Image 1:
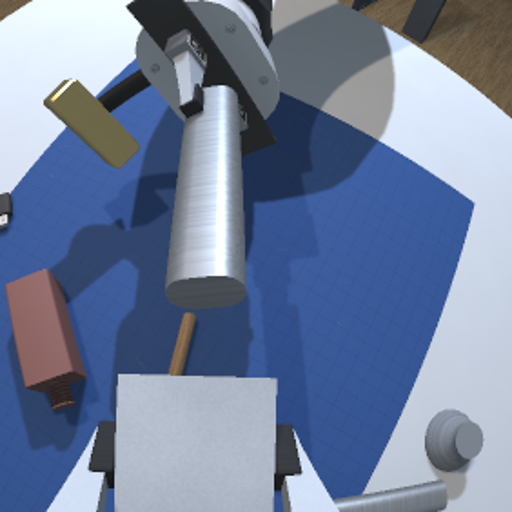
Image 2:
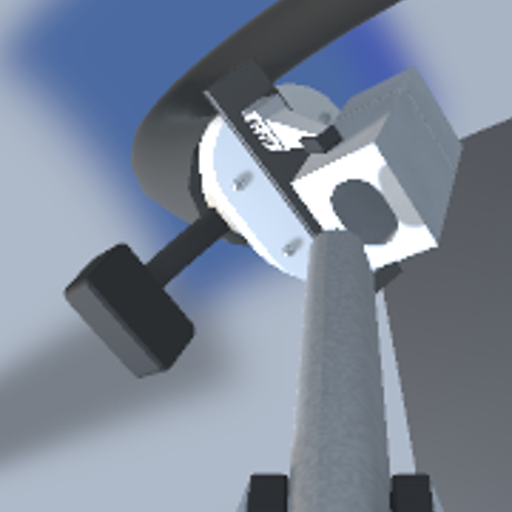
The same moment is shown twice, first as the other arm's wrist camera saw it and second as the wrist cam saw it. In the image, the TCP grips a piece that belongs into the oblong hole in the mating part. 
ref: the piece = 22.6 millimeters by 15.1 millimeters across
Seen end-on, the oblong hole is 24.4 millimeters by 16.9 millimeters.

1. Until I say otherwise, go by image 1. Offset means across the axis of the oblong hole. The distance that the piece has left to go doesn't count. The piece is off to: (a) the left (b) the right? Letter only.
b
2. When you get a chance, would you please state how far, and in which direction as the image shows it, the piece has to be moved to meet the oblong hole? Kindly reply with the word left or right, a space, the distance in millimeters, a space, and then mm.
left 1.4 mm
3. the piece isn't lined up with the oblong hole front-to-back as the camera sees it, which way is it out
forward, toward the camera
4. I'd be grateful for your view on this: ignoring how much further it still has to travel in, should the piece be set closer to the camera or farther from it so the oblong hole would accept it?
farther
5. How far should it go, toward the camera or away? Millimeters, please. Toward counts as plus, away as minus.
-1.8 mm
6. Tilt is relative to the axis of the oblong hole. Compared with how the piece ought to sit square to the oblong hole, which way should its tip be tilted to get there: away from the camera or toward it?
Away from the camera
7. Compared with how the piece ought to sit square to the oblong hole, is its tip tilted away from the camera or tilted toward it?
Toward it
